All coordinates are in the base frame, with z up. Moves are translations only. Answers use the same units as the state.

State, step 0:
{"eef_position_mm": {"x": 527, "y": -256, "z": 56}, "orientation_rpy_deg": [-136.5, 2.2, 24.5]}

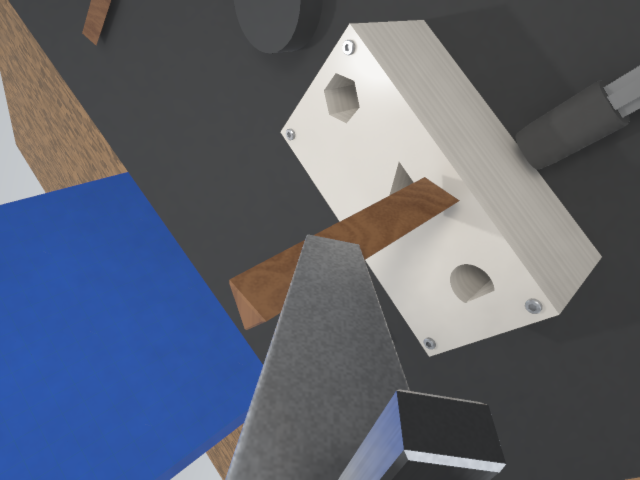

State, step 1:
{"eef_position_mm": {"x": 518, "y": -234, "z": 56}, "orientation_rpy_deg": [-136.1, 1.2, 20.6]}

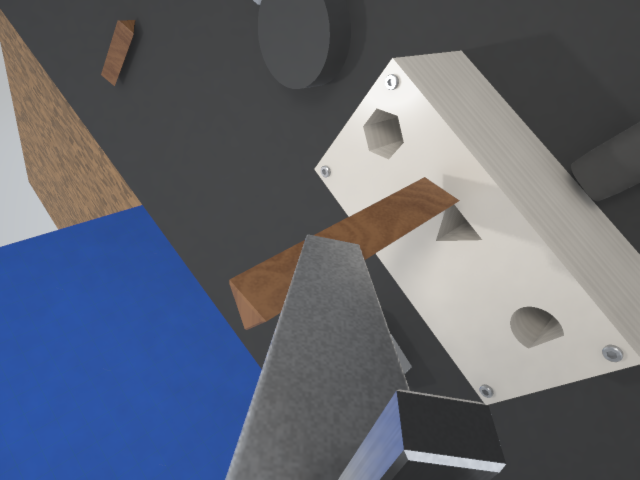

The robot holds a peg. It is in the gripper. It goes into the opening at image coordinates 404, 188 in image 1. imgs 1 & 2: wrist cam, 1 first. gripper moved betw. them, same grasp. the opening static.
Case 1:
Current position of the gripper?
{"x": 518, "y": -234, "z": 56}
